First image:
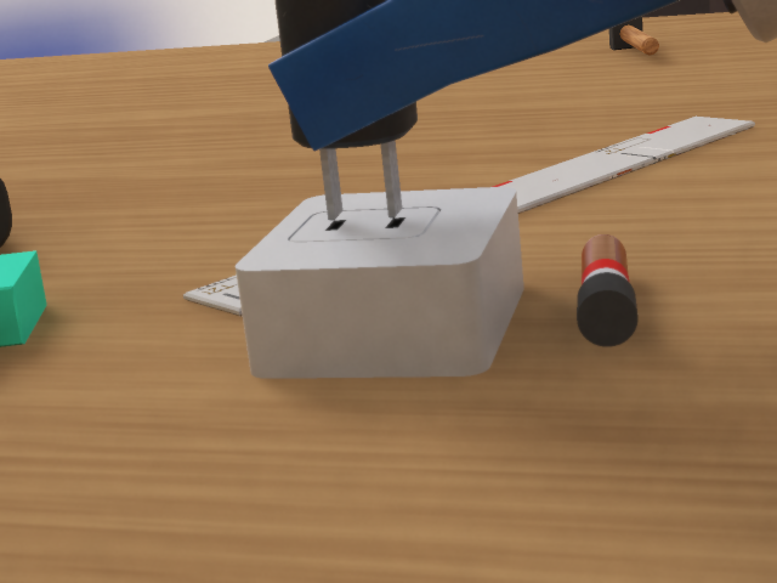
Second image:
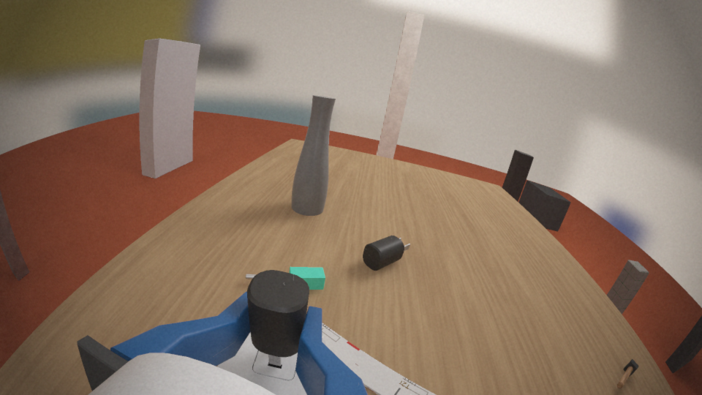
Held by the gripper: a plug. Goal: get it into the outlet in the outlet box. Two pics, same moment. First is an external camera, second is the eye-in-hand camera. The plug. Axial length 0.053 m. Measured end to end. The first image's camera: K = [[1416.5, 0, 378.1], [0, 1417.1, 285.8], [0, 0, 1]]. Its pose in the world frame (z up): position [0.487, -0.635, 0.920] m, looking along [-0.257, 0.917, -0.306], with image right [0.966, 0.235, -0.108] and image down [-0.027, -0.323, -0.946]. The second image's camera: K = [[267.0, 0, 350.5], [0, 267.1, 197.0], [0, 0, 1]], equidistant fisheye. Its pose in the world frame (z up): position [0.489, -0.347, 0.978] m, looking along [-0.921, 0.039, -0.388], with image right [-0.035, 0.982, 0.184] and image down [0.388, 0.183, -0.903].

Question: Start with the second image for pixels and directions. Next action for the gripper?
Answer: It's lined up and straight, so slide it straight in.

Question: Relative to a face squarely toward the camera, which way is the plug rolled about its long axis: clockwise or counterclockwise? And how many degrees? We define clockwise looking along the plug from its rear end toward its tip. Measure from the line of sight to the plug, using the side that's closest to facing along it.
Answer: Clockwise, 13°

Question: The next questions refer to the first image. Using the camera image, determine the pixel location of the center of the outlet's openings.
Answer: [365, 224]

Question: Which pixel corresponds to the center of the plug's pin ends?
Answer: [365, 215]

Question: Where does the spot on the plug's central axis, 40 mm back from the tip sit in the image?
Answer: [343, 19]

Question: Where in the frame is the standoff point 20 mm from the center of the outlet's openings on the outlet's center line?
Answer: [354, 128]

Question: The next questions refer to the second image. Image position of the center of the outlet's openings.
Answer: [277, 356]

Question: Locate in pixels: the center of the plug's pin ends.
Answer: [277, 354]

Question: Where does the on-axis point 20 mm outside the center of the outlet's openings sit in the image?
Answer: [277, 335]

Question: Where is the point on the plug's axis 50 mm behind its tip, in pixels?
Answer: [278, 293]

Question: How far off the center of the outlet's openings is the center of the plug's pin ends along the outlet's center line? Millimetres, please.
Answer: 1.7 mm

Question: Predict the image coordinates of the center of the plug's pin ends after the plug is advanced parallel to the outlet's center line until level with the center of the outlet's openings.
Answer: [277, 356]

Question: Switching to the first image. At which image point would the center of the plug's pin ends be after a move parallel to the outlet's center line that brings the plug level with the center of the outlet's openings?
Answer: [366, 223]
